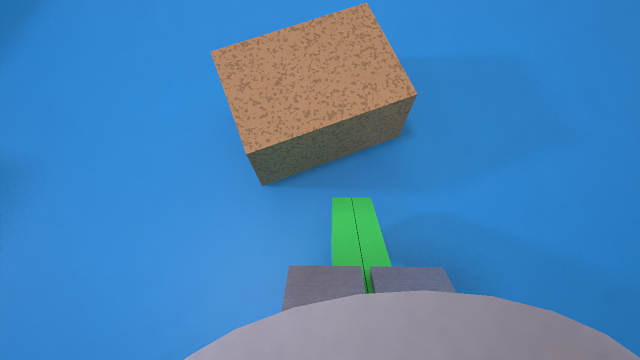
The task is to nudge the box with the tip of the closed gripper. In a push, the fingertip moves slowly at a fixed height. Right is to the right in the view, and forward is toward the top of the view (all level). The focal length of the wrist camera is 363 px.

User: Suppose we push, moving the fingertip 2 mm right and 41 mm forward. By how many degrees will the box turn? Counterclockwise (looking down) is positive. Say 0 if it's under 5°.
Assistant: 21

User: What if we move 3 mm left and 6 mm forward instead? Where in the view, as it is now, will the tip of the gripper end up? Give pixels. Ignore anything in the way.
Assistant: (341, 203)

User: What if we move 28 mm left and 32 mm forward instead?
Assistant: (277, 141)

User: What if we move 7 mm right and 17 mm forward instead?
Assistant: (366, 174)
